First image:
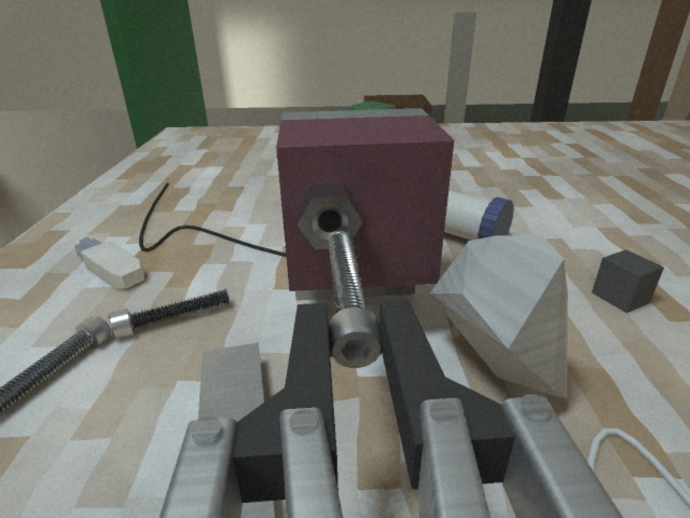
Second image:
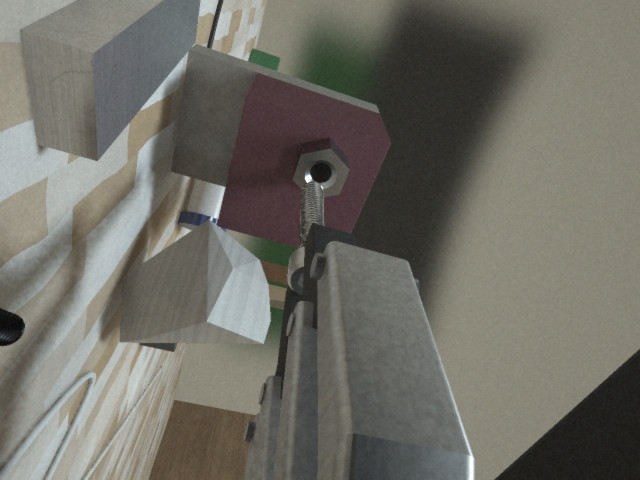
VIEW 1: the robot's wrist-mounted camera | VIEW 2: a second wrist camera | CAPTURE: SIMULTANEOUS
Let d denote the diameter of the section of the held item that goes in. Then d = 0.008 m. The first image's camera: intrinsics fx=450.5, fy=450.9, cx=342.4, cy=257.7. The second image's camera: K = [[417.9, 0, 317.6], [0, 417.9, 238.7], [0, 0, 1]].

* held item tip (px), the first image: (340, 241)
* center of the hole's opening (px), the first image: (330, 223)
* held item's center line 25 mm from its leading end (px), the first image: (346, 284)
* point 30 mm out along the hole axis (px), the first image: (335, 270)
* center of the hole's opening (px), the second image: (320, 175)
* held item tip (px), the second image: (312, 190)
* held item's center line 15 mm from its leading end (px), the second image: (312, 211)
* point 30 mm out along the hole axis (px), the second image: (321, 215)
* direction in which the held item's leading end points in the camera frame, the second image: [0.00, -0.56, 0.83]
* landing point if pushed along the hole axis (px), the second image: (313, 179)
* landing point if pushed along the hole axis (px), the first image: (338, 229)
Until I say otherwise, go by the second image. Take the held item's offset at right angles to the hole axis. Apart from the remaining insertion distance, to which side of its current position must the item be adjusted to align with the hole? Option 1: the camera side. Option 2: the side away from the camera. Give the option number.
1
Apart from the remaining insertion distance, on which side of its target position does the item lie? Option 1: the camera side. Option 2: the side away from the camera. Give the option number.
2
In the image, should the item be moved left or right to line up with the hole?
Right
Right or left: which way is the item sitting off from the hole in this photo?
left
